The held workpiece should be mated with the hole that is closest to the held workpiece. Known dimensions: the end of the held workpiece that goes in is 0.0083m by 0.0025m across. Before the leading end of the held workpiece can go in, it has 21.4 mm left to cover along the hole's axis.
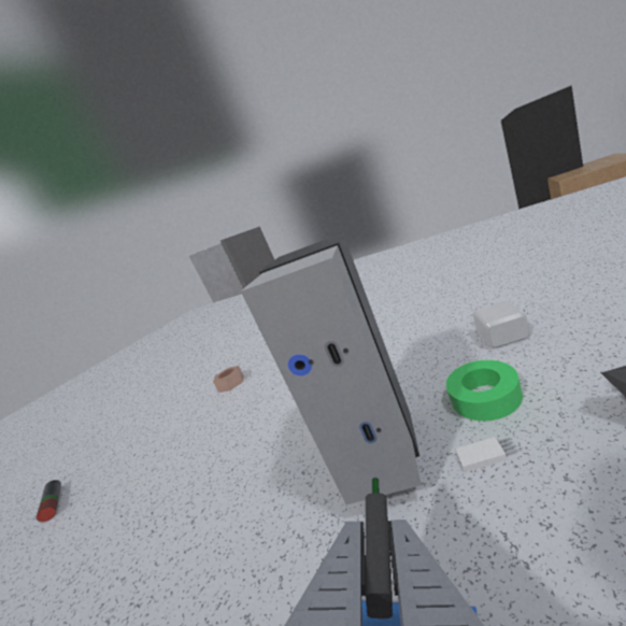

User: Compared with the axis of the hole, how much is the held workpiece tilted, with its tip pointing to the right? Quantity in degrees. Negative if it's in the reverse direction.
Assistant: +1

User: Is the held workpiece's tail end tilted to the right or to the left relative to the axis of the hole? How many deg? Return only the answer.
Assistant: 1° left

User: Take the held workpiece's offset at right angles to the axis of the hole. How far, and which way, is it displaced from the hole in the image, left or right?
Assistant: 1.9 mm right

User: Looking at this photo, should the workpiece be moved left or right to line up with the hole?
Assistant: It should be moved left.

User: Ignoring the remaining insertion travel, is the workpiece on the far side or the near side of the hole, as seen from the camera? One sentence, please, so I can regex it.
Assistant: It is on the far side.

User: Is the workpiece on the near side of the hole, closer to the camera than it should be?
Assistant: No

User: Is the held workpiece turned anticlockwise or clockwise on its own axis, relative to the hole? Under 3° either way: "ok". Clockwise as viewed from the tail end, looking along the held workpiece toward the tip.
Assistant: clockwise

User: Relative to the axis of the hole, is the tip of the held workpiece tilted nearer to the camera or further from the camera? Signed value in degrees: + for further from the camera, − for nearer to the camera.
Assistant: -6
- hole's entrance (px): [368, 432]
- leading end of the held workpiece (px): [375, 485]
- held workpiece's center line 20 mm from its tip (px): [377, 549]
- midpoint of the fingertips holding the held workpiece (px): [376, 526]
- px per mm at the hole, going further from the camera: 2.1
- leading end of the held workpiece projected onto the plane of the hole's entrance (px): [373, 440]
